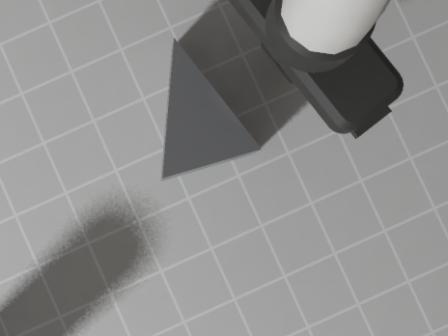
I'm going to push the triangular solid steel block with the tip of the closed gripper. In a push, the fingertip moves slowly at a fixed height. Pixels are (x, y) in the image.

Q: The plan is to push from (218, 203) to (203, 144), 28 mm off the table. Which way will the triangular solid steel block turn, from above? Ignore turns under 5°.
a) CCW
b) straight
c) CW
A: b
